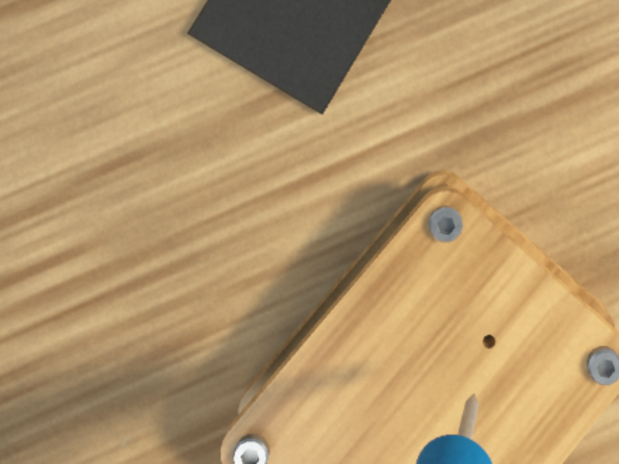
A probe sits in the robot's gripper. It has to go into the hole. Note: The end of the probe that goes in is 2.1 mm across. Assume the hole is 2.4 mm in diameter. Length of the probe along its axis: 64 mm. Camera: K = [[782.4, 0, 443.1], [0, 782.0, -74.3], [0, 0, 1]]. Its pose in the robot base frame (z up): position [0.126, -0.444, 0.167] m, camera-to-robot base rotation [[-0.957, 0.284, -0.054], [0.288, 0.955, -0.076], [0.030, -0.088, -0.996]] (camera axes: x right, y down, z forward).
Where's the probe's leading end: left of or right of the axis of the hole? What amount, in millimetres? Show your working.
Leading end at (474, 394), hole at (489, 341)
Gap along the axis ≈ 18.7 mm
Pushed straight in, it lands at (467, 342)
Its miss has a component of 21.7 px left
Scale that way ≈ 5.46 px/mm
Offset = 21.7 / 5.46 = 4.0 mm
Answer: 4.0 mm left

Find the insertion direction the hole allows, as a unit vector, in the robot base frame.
[0.00, 0.00, -1.00]

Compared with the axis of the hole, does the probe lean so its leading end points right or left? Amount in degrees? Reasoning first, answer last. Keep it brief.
Leading end at (474, 394)
10 mm back along its center line: (466, 428)
If it were straight, that would be at (479, 428)
The difference has a component of 12.6 px left
At about 6.83 px/mm, that's 12.6 / 6.83 = 1.8 mm
Its tail end leans asin(1.8 / 10) = 10° that way, so its leading end points right
Answer: 10 degrees right

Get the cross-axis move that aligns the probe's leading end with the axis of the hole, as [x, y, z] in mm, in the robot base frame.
[-3.9, 1.1, 0.0]

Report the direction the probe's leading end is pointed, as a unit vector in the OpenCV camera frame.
[0.16, 0.08, 0.98]

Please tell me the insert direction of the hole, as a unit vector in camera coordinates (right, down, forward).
[-0.03, 0.09, 1.00]
